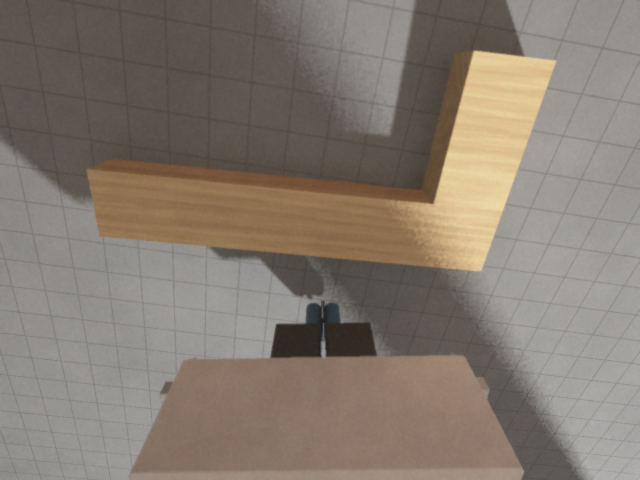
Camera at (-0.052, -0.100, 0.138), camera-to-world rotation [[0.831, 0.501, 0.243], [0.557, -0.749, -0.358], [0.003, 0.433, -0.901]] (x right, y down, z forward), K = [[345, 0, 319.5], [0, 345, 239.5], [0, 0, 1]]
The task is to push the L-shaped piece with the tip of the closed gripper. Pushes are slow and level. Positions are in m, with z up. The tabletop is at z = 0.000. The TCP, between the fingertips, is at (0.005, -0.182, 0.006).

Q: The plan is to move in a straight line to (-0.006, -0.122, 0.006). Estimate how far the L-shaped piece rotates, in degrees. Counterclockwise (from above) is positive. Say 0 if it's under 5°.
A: 17

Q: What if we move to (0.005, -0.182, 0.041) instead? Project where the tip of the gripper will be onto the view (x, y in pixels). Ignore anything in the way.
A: (323, 366)
